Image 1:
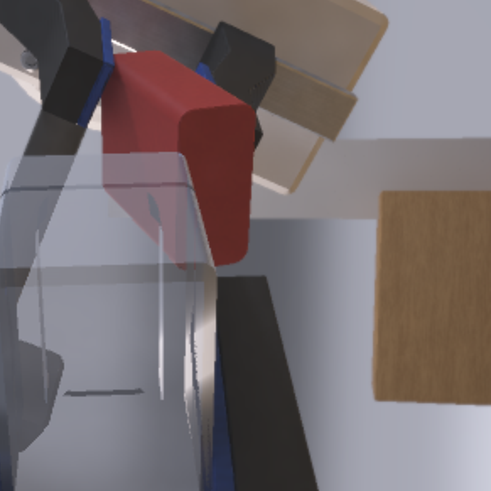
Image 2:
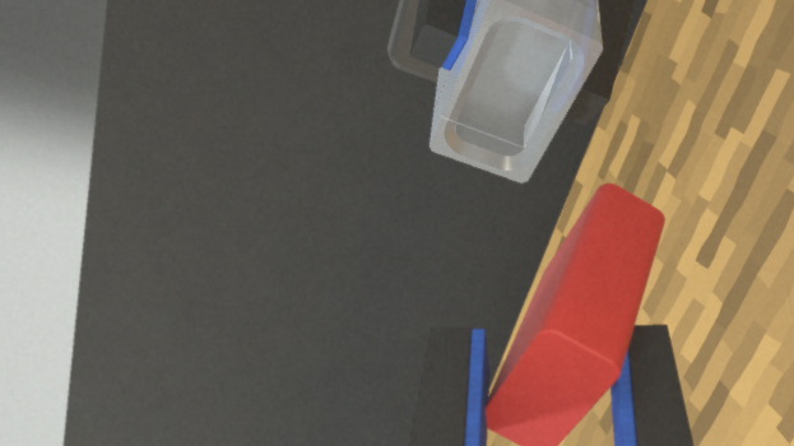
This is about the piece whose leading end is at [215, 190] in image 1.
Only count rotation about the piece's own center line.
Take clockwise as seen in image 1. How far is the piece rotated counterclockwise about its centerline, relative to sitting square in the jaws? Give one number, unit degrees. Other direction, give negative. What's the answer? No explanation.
26.1
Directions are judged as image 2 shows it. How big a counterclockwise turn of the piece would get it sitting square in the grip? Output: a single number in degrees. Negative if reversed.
26.1
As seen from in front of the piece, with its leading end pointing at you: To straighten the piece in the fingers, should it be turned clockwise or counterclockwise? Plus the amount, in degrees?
clockwise, 26.1°
